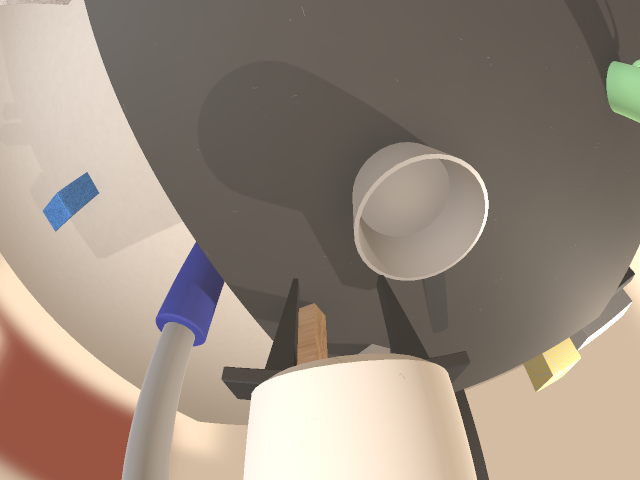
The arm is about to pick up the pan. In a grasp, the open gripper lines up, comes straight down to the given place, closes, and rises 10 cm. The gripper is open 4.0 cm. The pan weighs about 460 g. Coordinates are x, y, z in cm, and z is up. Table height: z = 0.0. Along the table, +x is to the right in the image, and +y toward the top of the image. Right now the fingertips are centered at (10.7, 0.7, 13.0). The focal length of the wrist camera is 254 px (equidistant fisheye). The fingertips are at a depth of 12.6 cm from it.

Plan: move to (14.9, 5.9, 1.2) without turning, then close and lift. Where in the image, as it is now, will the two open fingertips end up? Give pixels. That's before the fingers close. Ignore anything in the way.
(355, 130) and (401, 132)

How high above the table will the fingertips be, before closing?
1.2 cm

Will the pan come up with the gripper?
No.

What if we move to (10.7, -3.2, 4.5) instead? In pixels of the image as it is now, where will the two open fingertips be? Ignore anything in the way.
(305, 243) and (351, 242)

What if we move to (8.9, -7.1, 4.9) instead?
(288, 280) and (330, 279)
